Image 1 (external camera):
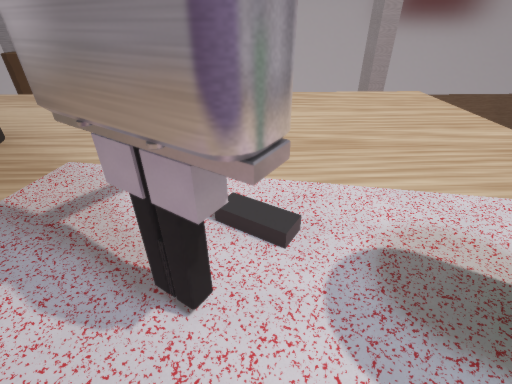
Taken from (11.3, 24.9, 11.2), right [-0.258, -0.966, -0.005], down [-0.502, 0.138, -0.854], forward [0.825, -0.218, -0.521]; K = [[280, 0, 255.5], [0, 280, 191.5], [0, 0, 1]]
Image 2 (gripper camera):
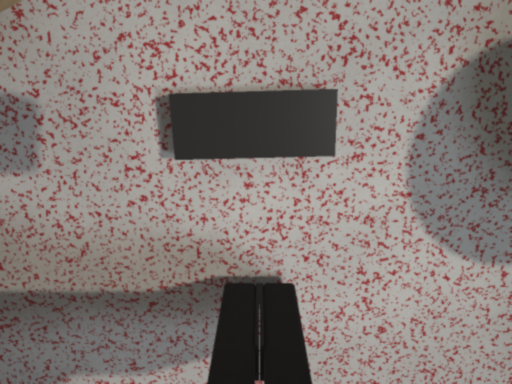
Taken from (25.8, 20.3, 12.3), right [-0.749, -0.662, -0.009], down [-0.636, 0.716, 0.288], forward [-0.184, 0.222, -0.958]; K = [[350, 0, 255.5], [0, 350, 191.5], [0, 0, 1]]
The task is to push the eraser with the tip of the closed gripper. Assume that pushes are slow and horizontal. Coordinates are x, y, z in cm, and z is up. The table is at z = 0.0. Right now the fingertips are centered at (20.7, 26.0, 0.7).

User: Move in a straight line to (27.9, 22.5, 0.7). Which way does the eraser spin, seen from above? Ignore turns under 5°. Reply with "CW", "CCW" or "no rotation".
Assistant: CW

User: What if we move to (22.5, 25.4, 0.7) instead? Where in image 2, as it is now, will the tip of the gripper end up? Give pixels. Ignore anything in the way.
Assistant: (234, 258)
